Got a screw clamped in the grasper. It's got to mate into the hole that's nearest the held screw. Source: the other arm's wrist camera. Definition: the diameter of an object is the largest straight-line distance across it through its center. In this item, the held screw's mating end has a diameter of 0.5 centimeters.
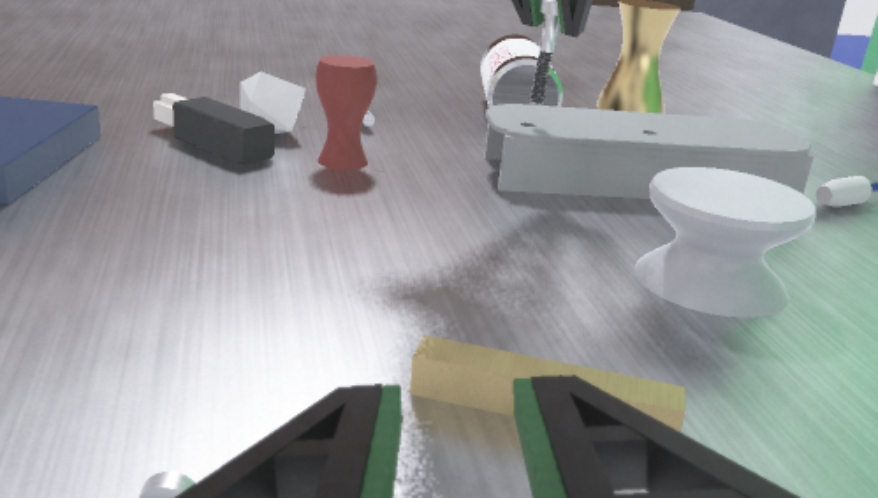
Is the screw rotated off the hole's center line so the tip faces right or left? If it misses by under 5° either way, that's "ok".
ok

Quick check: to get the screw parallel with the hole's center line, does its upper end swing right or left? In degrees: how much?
Left, 3°

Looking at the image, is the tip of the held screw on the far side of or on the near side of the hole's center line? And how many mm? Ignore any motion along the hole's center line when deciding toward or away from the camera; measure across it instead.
Unclear from this view: somewhere between 4.0 mm to the near side and 7.0 mm to the far side. I'd look again from closer, or from another side.

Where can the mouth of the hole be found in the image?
(528, 124)

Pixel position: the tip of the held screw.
(536, 103)

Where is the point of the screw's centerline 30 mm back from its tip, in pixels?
(553, 13)

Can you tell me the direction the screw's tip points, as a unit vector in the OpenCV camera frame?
[-0.14, 0.91, 0.40]

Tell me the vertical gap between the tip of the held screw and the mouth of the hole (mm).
8.1 mm

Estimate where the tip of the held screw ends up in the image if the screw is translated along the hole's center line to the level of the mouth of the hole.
(533, 125)
